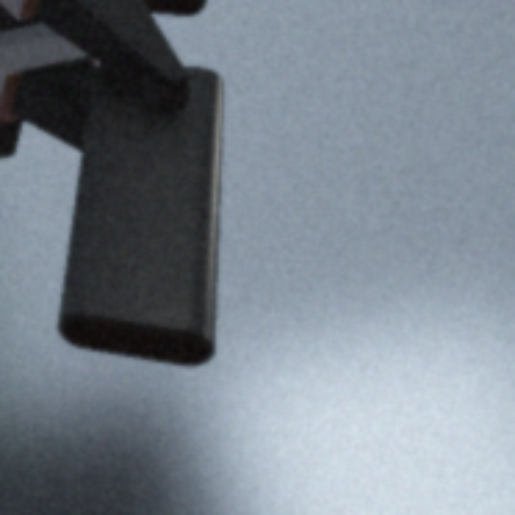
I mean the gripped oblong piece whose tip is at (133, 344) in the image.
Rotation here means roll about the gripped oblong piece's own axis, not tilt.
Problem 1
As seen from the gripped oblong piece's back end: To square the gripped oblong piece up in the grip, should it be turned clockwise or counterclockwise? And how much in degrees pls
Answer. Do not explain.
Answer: Counterclockwise, 10°
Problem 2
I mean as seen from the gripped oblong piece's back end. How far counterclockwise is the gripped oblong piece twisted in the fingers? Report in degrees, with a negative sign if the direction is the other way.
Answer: -10
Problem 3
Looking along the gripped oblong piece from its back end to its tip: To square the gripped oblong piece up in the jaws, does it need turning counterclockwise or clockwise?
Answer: Counterclockwise
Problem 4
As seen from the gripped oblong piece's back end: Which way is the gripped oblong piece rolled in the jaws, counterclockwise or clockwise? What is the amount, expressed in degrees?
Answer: Clockwise, 10°
